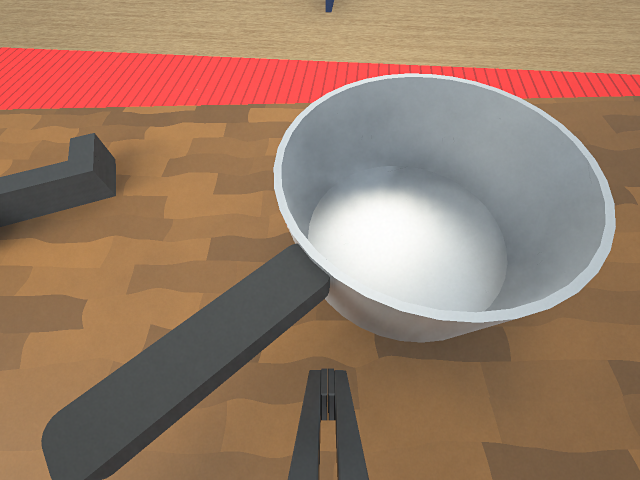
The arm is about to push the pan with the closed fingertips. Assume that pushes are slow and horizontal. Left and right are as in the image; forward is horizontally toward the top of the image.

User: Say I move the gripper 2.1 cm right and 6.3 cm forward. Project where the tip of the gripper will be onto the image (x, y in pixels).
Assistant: [366, 245]

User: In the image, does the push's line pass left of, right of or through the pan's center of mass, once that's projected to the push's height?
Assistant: Left of it

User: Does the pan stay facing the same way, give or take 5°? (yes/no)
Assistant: no
